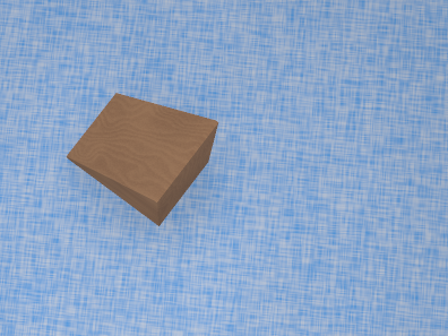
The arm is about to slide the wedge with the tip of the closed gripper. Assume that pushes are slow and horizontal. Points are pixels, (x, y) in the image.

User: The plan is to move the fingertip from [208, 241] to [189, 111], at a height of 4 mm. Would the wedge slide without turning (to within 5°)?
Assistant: No
